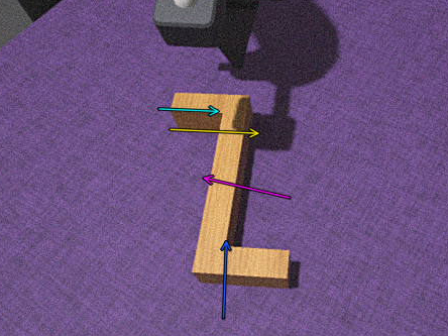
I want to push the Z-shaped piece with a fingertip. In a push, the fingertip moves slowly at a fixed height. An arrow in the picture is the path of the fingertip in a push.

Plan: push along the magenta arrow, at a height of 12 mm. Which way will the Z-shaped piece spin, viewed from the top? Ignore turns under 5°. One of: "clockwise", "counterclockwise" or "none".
none
